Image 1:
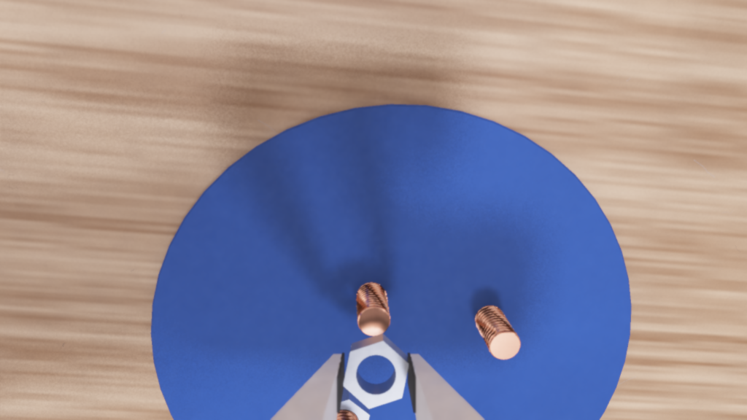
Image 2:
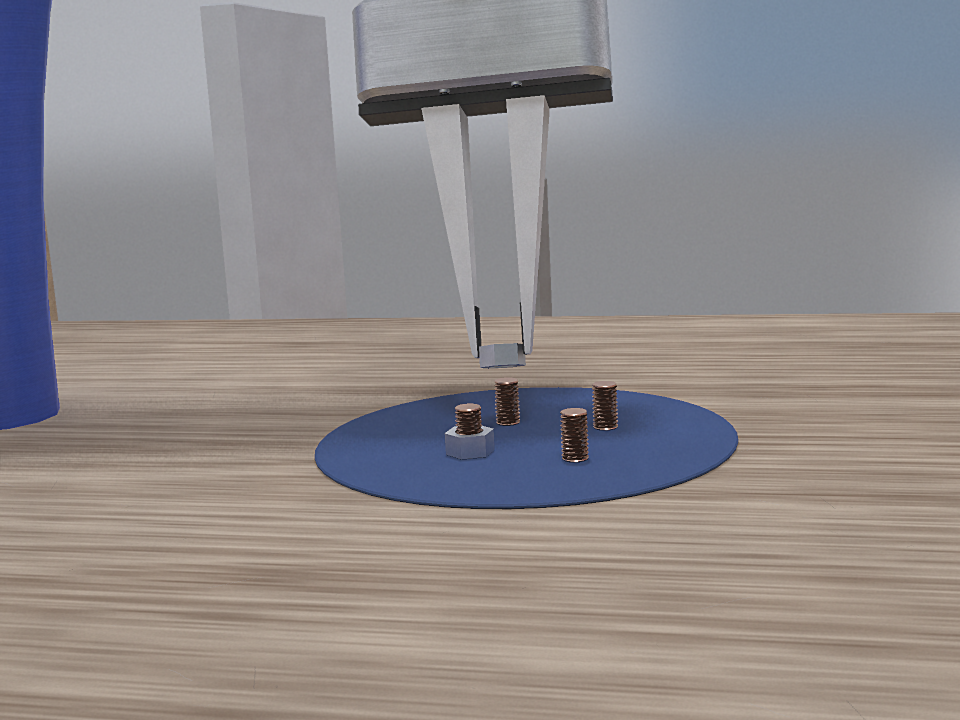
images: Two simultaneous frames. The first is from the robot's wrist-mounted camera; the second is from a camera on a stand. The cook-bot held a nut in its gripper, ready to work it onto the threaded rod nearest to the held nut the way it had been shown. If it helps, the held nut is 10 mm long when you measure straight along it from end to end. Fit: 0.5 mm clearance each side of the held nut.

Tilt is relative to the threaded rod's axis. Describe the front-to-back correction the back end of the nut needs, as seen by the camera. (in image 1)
Leaning away from the camera
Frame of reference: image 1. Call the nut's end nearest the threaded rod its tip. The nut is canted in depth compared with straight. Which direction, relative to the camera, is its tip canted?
Away from the camera
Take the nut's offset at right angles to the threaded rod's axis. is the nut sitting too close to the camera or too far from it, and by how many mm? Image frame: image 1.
too far from the camera, 11.3 mm
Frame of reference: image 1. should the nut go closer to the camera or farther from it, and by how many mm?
closer to the camera, 11.3 mm
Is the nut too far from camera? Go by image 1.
Yes
